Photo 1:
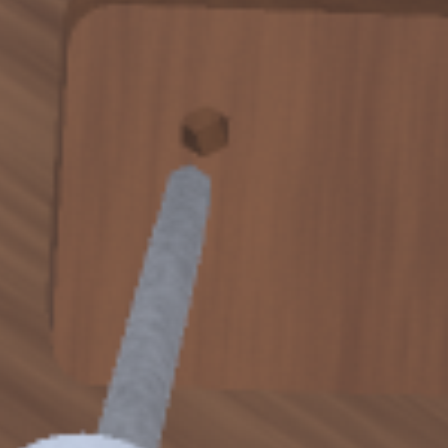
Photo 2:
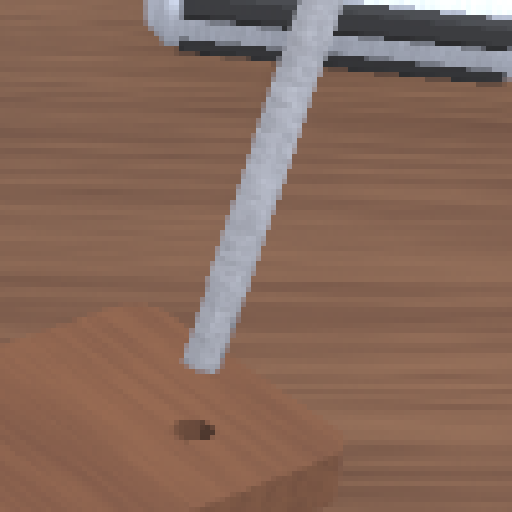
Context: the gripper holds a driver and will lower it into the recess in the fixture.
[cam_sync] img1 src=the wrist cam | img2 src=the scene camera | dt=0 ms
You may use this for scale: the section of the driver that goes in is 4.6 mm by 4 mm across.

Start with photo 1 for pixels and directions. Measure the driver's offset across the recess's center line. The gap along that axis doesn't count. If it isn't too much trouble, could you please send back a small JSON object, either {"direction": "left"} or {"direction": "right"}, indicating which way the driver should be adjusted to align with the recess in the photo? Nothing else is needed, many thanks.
{"direction": "right"}
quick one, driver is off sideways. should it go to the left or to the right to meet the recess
to the right
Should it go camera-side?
Yes.
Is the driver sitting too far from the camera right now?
Yes
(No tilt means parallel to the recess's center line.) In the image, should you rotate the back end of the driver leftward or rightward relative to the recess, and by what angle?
Rightward, 14°
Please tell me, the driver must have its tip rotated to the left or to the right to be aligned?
To the left.
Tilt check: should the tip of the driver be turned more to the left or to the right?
left
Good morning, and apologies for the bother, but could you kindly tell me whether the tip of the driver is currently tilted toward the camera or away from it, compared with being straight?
Away
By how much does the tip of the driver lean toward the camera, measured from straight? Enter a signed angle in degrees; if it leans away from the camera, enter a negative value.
-6°
